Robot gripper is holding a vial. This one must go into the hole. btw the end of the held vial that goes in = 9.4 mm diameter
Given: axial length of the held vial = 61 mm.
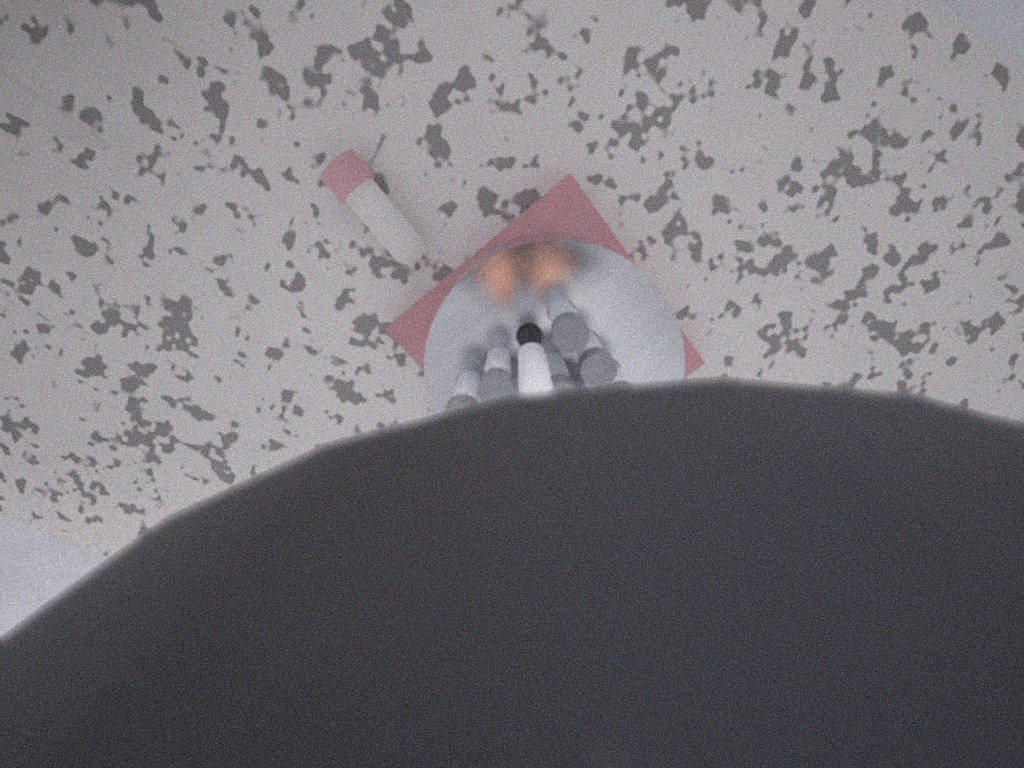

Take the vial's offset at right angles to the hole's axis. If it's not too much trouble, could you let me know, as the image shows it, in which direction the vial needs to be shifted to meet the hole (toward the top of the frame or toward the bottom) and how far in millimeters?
Toward the top of the frame, 0.7 mm
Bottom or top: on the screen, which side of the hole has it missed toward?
bottom
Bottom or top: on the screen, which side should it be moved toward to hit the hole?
top
